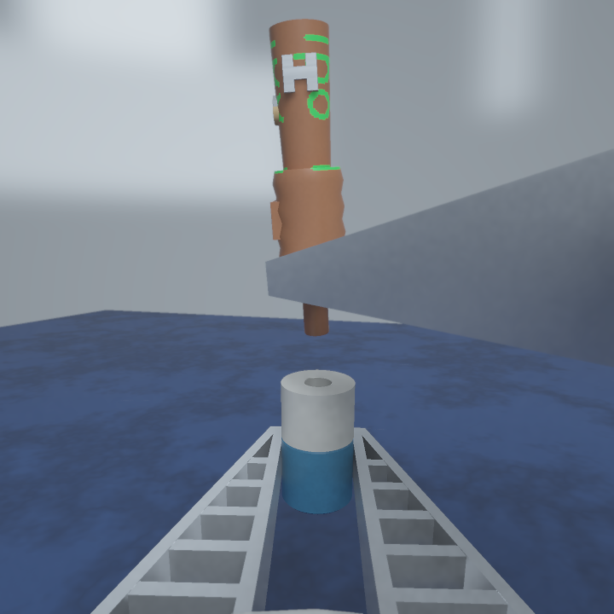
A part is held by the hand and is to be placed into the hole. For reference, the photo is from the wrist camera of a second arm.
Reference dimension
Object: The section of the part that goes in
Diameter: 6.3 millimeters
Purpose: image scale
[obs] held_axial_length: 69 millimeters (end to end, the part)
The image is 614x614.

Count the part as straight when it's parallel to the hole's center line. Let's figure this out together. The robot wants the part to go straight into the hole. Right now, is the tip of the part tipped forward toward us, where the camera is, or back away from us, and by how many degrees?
Back away from us, 4 degrees.
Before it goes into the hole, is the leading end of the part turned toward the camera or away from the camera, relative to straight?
away
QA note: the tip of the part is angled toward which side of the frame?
Right
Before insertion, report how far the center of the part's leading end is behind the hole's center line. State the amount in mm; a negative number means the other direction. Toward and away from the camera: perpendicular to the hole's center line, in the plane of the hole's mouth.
+3.2
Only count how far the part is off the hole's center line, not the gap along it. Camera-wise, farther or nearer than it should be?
Farther
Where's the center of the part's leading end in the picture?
[316, 332]
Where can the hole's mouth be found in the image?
[318, 381]
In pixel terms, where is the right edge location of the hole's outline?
[331, 382]
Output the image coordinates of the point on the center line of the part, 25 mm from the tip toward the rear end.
[310, 232]
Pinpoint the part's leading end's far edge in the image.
[316, 328]
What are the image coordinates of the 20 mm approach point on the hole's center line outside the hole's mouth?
[318, 303]
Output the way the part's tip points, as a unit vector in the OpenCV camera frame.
[0.06, 0.96, 0.26]
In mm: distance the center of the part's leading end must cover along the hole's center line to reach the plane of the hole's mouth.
11.9 mm
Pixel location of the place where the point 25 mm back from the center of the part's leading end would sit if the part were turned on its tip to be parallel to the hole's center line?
[317, 232]
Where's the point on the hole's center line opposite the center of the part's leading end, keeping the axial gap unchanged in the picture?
[318, 335]
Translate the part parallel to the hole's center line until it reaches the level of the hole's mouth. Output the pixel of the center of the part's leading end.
[316, 377]
